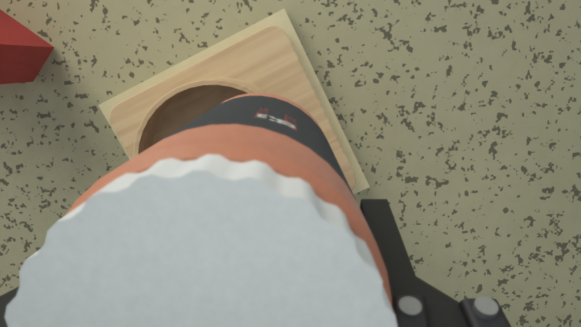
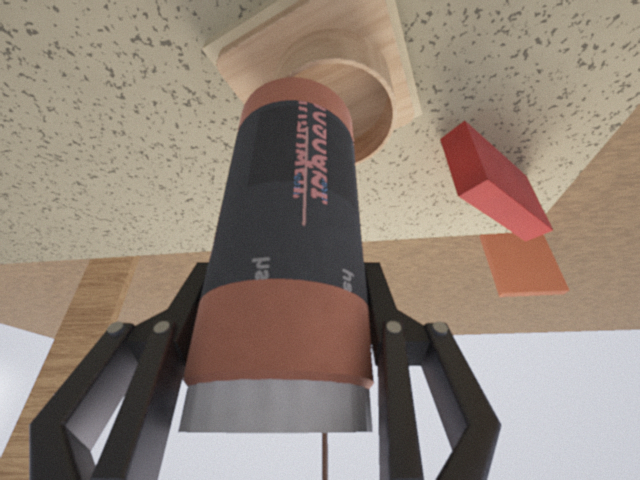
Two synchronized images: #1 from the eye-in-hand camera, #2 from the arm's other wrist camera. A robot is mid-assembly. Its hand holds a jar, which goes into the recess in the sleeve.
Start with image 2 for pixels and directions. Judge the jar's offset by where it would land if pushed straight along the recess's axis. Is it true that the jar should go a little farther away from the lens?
No
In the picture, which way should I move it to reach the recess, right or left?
right
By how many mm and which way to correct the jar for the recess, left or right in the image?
21.0 mm right
